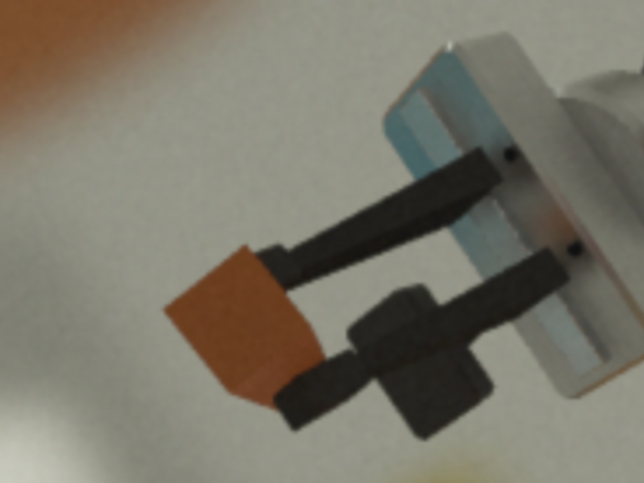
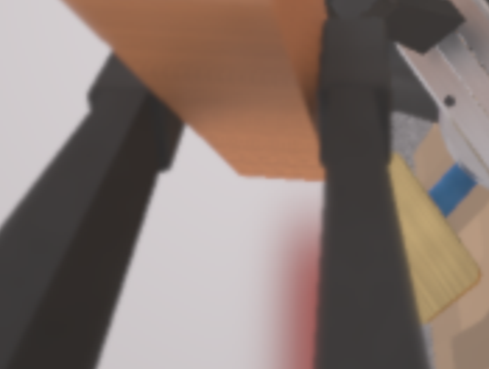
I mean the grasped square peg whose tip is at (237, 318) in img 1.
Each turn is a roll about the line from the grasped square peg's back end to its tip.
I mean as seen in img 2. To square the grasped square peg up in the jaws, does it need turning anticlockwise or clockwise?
anticlockwise
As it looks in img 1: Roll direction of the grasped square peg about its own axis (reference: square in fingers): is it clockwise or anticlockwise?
anticlockwise
